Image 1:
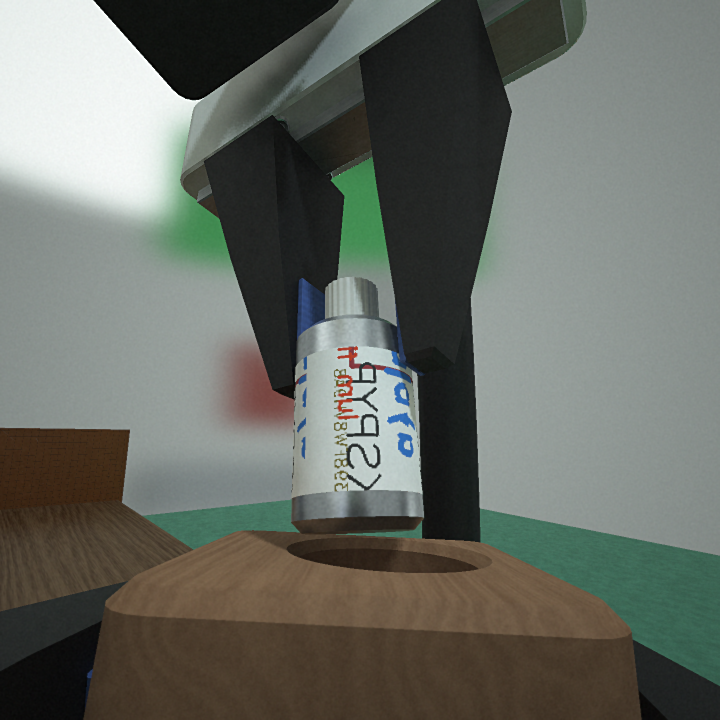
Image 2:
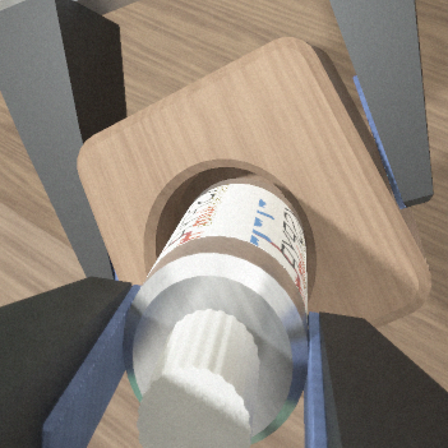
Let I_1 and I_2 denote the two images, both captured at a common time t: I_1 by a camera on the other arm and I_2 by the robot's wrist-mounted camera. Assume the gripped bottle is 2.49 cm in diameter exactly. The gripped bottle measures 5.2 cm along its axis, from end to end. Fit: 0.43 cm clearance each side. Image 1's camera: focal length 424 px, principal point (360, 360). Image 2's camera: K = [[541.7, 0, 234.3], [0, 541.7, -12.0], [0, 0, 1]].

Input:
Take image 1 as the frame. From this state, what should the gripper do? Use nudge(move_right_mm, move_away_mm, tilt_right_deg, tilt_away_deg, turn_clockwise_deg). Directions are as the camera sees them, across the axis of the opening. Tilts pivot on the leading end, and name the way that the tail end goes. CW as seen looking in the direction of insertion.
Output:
nudge(5.7, 1.8, 5, -7, 0)
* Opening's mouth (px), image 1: (387, 551)
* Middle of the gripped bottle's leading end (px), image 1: (358, 532)
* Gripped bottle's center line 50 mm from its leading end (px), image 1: (351, 301)
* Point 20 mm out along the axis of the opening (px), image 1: (390, 443)
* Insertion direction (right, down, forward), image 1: [-0.05, 0.96, -0.27]
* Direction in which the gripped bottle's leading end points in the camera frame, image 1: [0.03, 0.92, -0.40]
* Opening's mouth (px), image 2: (226, 251)
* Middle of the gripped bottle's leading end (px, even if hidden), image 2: (243, 238)
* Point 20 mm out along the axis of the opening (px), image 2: (196, 288)
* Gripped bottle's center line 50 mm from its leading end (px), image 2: (197, 411)
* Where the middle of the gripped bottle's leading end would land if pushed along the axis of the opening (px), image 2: (247, 233)
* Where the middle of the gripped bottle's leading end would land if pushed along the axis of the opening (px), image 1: (357, 551)
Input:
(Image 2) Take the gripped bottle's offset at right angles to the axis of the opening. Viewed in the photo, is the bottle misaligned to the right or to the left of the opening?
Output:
Right
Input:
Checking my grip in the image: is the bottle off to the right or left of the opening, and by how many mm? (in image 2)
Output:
Right, 4 mm
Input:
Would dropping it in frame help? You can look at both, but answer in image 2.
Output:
Yes
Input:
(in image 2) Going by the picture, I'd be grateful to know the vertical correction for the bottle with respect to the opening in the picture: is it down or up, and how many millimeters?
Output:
Down, 4 mm
